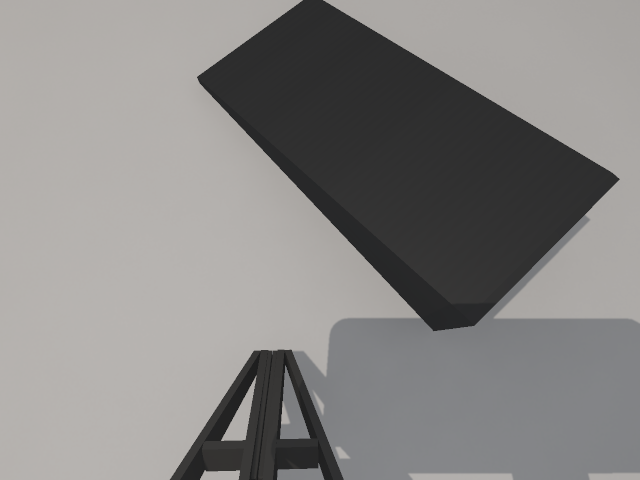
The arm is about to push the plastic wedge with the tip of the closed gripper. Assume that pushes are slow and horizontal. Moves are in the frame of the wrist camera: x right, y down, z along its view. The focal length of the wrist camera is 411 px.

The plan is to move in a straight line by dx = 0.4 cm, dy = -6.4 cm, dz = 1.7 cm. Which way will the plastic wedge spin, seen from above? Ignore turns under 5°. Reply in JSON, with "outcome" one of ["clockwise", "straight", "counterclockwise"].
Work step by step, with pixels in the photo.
The push goes from [273, 357] to [295, 109].
In the photo, it goes mostly up.
The center of mass is at [405, 165]. Projected to the push's height, it's at [403, 170].
The push's line passes left of the center of mass.
Pushing up, left of the center of mass, turns it clockwise.
Answer: {"outcome": "clockwise"}

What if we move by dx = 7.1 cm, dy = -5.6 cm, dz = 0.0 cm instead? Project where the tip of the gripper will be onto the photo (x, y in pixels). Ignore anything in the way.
[570, 122]
